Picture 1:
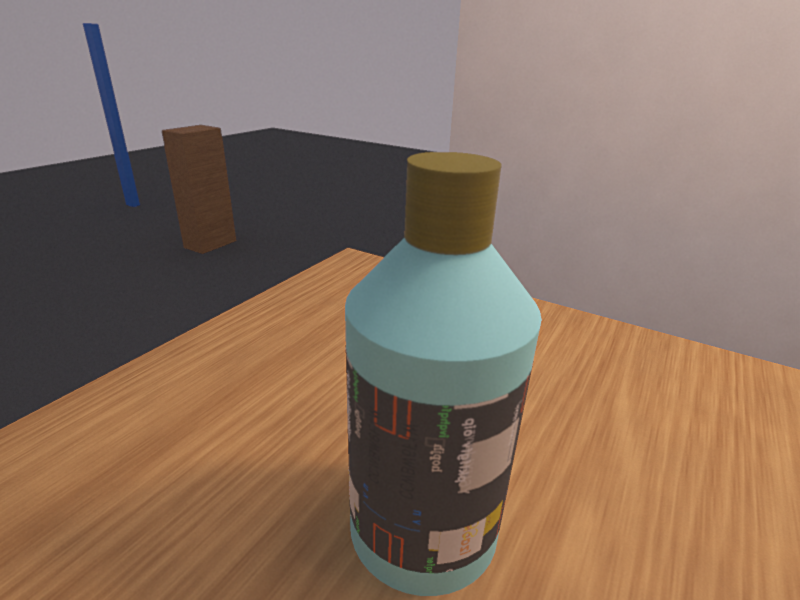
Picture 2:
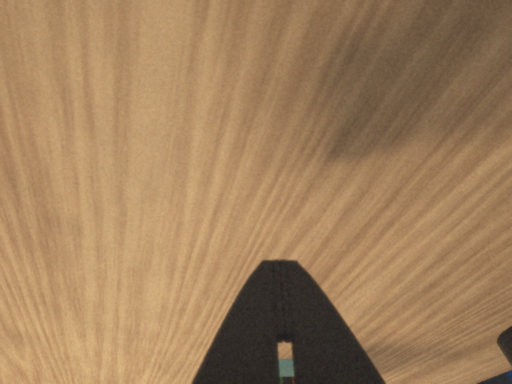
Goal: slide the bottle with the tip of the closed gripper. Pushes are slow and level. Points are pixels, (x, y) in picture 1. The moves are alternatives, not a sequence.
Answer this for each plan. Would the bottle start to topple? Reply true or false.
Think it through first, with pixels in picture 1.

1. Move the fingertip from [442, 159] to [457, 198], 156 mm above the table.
Center of mass: [433, 410]
The push is 156 mm up, and the edge of the base is 33 mm past the center of mass.
Tipping takes table friction over about 0.2, and most tables have more.
Answer: true

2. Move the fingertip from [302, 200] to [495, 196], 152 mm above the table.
Center of mass: [433, 410]
The push is 152 mm up, and the edge of the base is 33 mm past the center of mass.
Tipping takes table friction over about 0.2, and most tables have more.
Answer: true
